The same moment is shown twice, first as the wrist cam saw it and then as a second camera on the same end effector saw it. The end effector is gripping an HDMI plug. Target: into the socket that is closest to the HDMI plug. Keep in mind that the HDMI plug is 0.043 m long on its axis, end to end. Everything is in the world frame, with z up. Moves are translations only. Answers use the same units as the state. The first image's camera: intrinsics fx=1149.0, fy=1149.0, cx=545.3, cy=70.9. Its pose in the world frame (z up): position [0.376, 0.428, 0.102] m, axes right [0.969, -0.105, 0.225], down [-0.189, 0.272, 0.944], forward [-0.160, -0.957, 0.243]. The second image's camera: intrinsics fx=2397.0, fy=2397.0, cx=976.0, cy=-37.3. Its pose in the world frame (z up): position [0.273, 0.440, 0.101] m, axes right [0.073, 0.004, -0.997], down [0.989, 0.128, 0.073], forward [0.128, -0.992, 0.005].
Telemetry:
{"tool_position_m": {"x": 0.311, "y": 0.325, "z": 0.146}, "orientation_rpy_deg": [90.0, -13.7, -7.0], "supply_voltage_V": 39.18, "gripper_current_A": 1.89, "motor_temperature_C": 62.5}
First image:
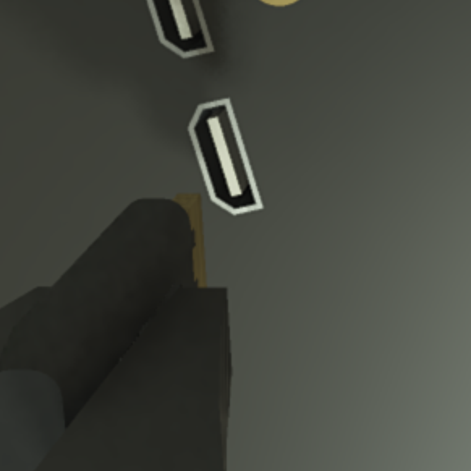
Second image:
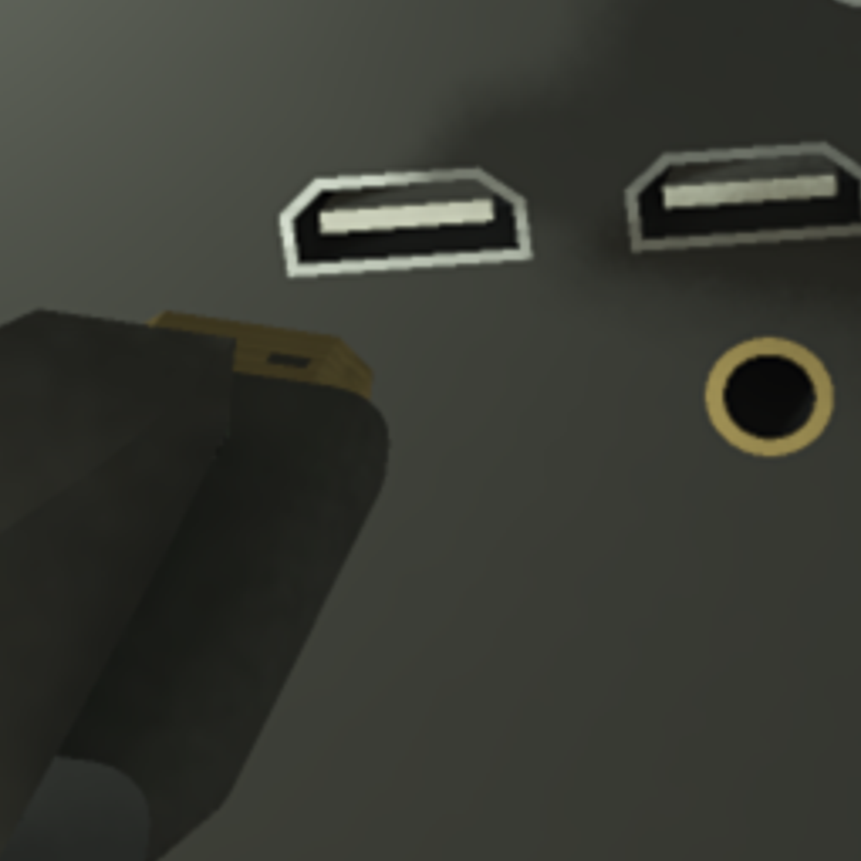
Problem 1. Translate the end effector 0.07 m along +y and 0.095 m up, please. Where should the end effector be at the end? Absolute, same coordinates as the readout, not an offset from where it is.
{"x": 0.311, "y": 0.395, "z": 0.241}
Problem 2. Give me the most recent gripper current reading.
1.89 A
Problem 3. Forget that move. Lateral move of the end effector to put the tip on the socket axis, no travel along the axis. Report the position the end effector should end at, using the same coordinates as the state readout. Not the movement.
{"x": 0.311, "y": 0.325, "z": 0.142}
